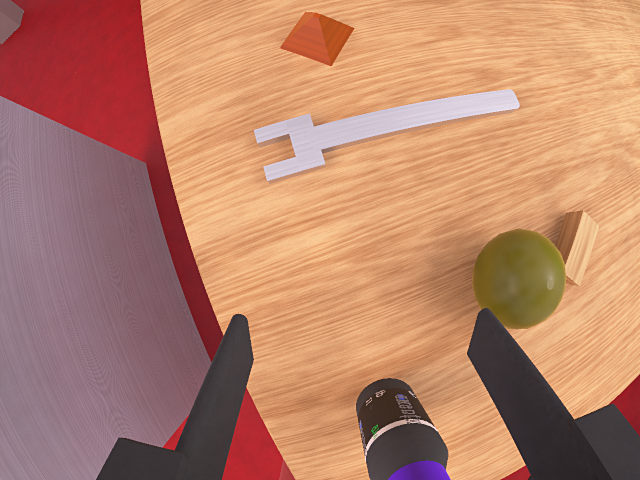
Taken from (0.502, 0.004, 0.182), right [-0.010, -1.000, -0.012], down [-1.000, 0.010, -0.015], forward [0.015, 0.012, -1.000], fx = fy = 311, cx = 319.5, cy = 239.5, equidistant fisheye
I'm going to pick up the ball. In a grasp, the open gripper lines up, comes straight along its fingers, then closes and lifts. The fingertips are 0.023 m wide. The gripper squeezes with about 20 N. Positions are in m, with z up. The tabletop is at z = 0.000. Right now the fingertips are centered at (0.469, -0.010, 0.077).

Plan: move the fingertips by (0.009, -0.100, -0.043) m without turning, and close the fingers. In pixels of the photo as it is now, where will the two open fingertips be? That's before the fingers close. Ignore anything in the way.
(467, 288) and (573, 280)

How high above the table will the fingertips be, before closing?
0.033 m

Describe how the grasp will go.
It's held firmly, and lifts cleanly.
